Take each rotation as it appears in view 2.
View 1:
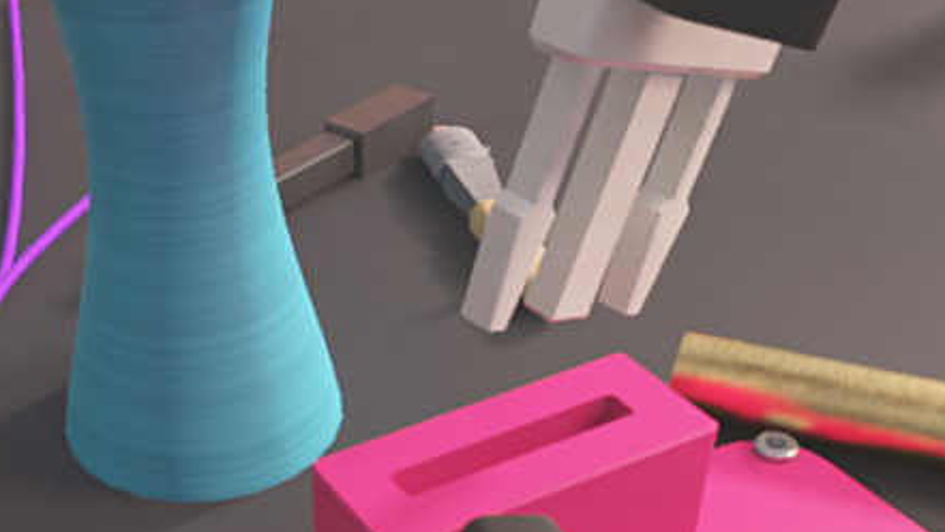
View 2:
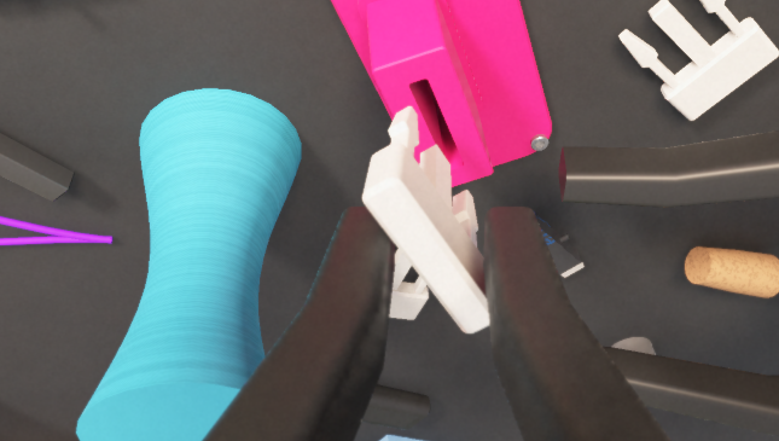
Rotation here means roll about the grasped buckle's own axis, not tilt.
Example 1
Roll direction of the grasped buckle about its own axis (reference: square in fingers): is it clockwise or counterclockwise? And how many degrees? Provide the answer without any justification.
counterclockwise, 32°
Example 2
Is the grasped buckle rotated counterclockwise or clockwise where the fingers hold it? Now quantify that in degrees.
counterclockwise, 32°
